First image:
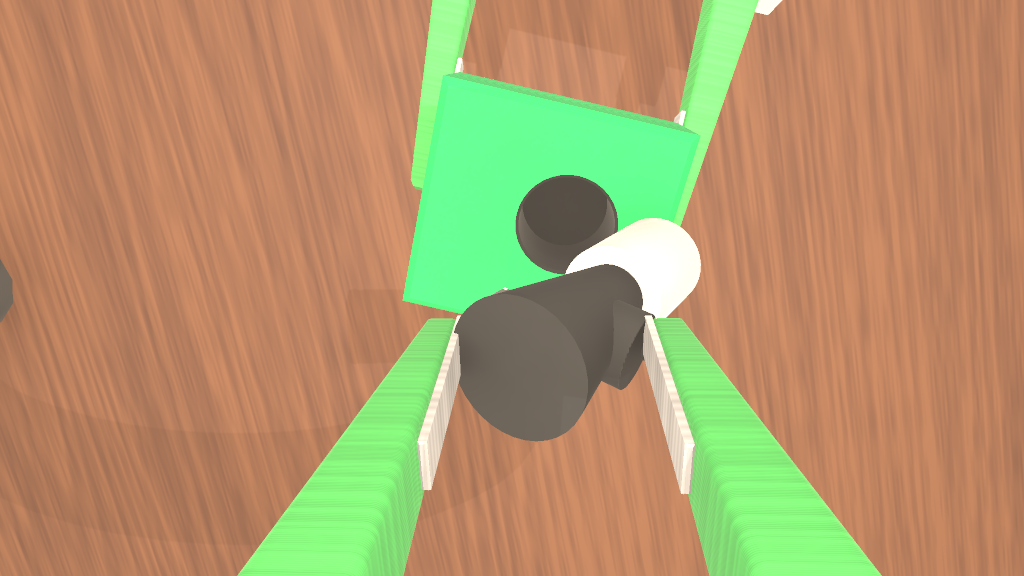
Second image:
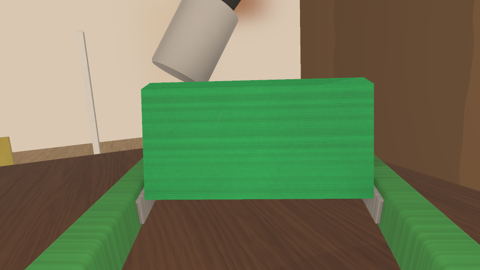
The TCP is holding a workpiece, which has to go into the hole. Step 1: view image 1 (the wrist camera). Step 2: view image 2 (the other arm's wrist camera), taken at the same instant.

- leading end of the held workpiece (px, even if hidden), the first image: (656, 261)
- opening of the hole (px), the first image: (566, 225)
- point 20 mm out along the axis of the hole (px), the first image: (569, 255)
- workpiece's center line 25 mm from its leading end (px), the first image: (603, 302)
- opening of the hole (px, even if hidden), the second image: (239, 89)
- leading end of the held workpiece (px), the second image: (178, 75)
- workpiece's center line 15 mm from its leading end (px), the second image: (201, 29)
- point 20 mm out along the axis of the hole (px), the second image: (237, 17)
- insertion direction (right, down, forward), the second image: [0.02, 1.00, 0.04]
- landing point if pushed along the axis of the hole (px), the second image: (178, 91)
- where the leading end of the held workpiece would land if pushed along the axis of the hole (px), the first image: (653, 254)

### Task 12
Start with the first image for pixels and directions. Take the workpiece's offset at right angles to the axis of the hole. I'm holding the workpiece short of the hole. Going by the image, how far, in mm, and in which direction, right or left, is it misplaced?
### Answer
14.3 mm, right

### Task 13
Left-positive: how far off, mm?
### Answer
-14.3 mm

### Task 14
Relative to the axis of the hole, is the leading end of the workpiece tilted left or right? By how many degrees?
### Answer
26° right

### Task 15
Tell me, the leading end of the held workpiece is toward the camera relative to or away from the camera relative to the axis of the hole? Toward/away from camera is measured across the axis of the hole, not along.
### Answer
away
